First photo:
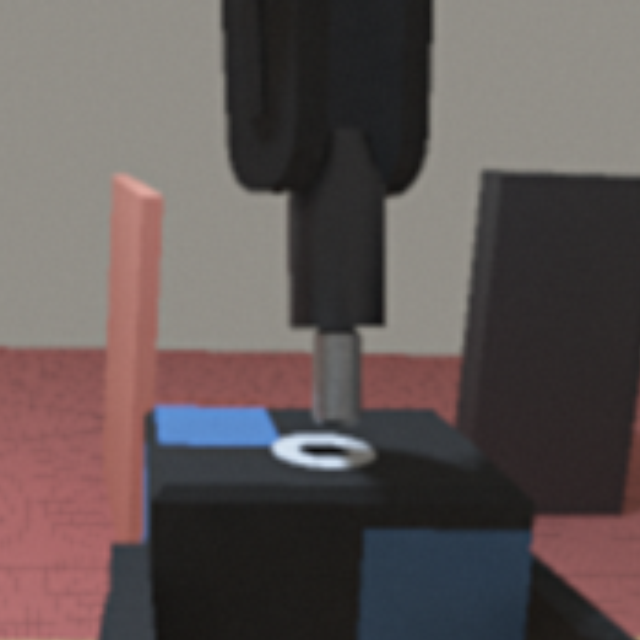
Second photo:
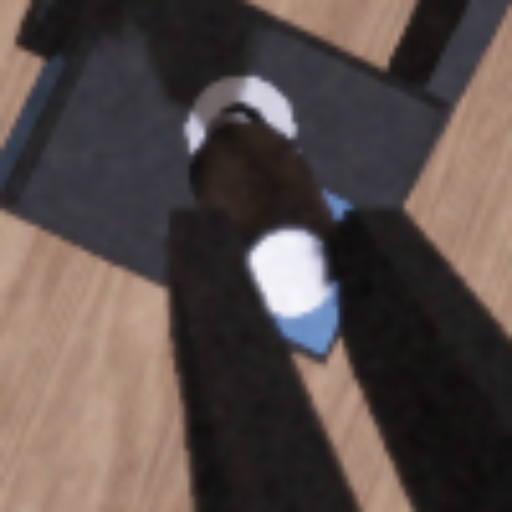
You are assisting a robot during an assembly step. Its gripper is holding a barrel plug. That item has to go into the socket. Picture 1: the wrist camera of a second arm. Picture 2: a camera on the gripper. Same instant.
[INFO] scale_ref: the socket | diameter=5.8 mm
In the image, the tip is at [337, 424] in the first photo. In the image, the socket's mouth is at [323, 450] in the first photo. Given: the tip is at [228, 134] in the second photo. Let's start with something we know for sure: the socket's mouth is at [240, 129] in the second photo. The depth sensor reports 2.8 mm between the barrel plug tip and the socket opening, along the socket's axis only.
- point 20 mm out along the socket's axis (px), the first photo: [331, 275]
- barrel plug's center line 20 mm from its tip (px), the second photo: [263, 210]
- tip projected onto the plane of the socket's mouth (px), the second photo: [222, 130]
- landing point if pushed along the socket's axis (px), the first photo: [336, 448]

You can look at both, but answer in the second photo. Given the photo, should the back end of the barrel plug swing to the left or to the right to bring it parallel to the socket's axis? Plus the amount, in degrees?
3.9 degrees right

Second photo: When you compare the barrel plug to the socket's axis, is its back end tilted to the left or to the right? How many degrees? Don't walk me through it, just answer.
3.9 degrees left

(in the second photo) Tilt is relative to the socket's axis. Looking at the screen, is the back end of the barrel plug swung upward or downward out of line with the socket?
downward

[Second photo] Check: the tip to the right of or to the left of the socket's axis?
left

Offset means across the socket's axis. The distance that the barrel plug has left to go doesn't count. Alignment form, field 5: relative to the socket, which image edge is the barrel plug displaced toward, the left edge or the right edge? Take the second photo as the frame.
Left edge

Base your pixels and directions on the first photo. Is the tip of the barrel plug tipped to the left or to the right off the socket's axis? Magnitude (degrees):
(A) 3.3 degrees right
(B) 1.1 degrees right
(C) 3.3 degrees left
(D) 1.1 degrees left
A
